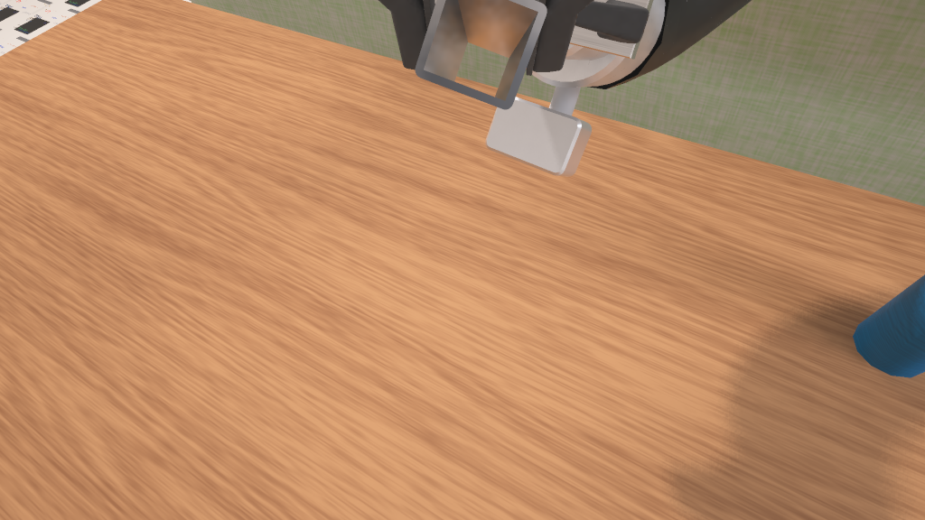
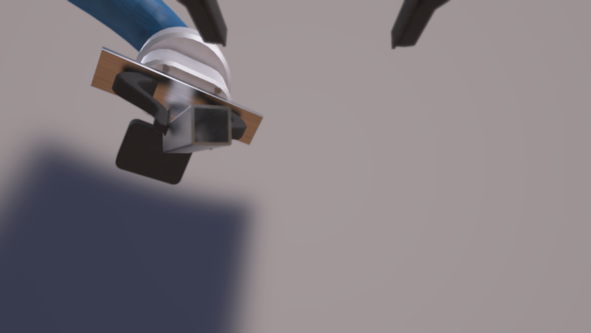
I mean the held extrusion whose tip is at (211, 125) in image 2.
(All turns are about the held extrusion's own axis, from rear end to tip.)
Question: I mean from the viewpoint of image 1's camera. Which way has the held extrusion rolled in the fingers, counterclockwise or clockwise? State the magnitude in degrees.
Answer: Clockwise, 19°
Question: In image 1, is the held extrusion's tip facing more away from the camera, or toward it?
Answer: Away
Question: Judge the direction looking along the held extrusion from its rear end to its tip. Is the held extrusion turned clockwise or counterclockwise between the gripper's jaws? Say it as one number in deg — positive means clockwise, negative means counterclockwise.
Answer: +19
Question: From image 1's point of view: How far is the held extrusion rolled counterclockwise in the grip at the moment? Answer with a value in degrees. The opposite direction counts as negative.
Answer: -19
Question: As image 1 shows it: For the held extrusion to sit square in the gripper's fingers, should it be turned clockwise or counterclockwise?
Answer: Counterclockwise
